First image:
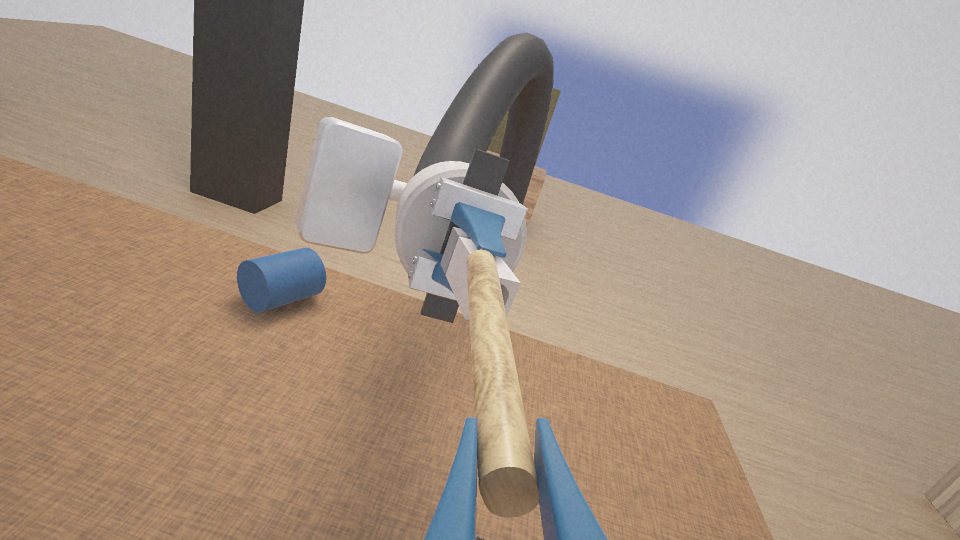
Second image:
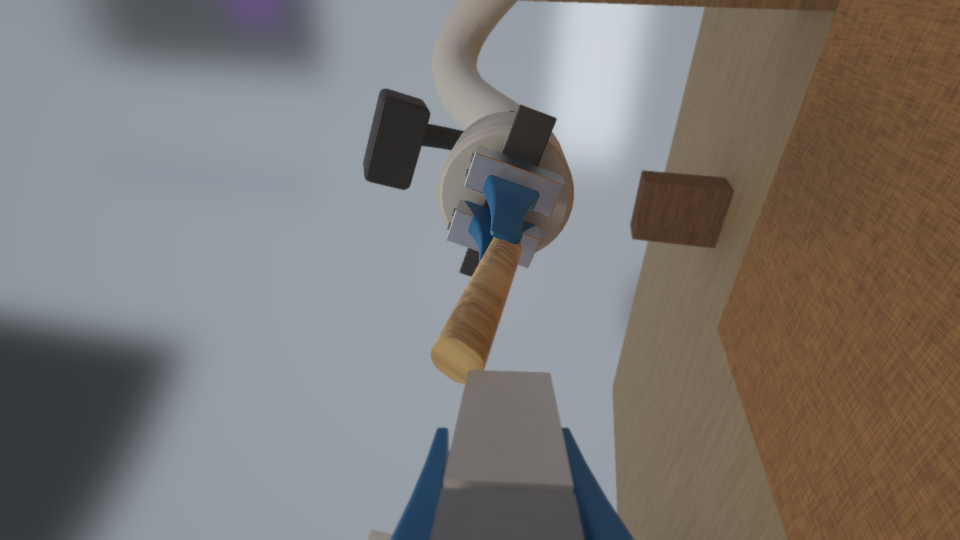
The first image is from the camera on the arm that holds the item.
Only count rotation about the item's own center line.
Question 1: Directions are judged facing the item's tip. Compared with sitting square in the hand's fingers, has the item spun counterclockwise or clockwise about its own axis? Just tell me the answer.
clockwise

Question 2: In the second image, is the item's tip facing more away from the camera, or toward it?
toward

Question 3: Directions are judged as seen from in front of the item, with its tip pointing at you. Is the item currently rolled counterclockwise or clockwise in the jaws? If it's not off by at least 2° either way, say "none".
clockwise

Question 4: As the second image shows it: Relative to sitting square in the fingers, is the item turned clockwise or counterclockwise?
clockwise

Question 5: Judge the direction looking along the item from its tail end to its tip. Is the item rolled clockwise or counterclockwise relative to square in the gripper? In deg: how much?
17° counterclockwise
